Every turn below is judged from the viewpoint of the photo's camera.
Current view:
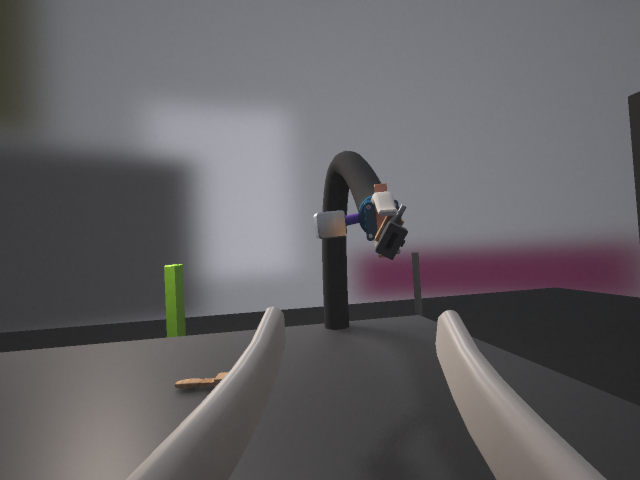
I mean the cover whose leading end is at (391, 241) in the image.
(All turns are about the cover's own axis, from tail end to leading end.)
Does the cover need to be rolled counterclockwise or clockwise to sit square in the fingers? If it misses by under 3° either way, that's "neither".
counterclockwise
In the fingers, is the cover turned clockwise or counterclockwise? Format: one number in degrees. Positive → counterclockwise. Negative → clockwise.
-31
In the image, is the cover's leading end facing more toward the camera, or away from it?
toward
